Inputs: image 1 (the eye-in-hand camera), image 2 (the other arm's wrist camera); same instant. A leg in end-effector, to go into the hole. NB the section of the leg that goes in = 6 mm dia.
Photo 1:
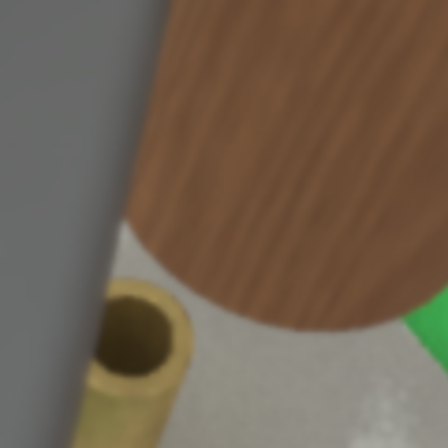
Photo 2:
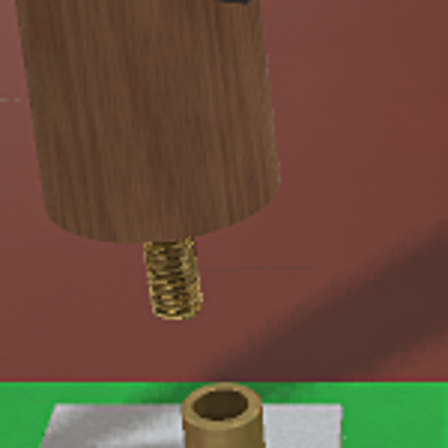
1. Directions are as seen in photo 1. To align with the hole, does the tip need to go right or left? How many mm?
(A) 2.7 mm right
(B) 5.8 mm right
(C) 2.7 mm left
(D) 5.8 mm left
D
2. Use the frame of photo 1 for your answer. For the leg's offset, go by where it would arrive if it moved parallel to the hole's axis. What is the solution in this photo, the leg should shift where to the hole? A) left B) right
A
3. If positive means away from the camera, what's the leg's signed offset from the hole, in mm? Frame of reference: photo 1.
+1.8 mm
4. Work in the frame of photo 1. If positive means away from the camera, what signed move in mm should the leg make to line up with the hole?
-1.8 mm
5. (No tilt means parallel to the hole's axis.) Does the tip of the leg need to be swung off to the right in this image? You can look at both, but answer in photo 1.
Yes.
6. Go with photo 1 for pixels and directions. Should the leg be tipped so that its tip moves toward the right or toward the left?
Its tip should move toward the right.
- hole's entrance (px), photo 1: (130, 334)
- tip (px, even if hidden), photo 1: (243, 265)
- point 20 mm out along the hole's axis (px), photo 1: (181, 186)
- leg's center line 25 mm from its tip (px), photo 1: (338, 65)
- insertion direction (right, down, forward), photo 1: [-0.26, 0.67, 0.70]
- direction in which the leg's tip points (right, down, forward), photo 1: [-0.30, 0.65, 0.69]
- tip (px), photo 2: (177, 308)
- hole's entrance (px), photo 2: (220, 403)
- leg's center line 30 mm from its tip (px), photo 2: (146, 65)
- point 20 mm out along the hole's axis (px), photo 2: (206, 255)
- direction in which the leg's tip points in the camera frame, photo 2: [0.10, 0.85, 0.51]
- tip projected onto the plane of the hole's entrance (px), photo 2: (186, 385)
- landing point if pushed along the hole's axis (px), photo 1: (212, 341)
